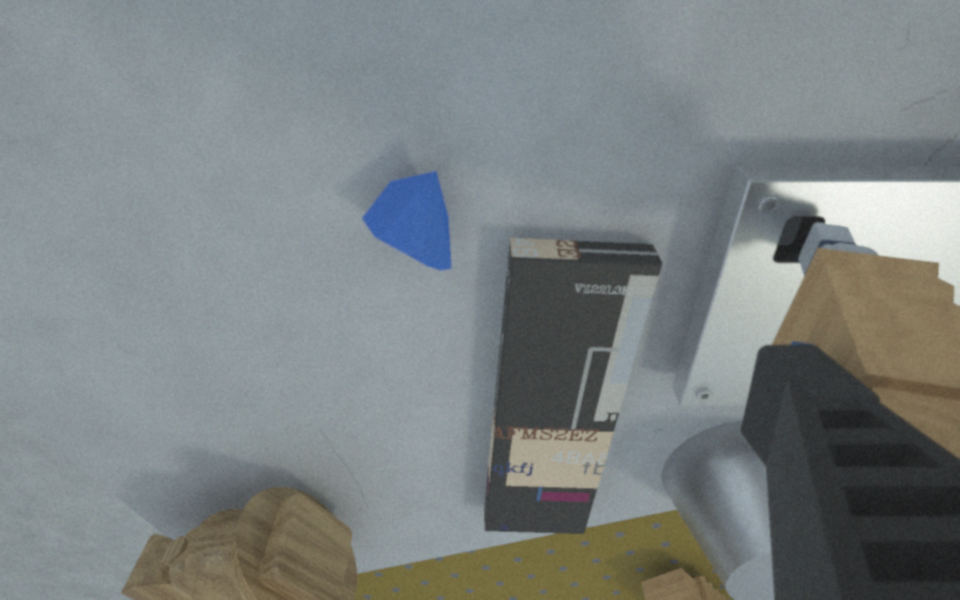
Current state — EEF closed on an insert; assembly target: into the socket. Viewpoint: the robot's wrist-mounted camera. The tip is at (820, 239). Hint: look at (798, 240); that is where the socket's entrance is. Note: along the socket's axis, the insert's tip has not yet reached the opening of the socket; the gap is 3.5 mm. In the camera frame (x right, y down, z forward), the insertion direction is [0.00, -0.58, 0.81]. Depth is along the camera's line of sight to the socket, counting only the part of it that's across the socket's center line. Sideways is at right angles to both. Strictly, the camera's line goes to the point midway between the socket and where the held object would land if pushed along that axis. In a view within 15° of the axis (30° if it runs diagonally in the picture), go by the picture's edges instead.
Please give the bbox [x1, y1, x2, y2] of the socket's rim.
[772, 217, 825, 261]

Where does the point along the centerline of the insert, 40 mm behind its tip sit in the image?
(872, 369)

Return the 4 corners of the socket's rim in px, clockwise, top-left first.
(788, 217), (825, 217), (807, 261), (772, 261)

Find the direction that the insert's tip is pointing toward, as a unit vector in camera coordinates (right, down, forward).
[0.24, -0.63, 0.74]

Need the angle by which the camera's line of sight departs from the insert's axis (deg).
36°

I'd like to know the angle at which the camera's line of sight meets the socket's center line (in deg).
41°

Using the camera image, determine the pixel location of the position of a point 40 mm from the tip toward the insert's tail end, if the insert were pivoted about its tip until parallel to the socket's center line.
(944, 359)

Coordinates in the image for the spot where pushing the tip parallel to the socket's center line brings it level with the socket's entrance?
(813, 232)

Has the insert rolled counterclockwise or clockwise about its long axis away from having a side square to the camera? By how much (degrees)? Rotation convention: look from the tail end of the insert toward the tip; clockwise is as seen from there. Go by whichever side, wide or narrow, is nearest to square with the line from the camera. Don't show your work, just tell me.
clockwise, 35°

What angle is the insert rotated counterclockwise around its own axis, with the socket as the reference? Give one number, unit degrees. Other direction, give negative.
0

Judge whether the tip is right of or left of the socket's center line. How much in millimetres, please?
right, 3.4 mm

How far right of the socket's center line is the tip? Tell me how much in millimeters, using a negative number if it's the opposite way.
3.4

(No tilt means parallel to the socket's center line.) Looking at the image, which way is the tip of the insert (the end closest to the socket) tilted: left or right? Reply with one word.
right

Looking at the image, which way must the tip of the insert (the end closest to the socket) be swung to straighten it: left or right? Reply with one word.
left

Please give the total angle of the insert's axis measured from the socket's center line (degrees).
15°
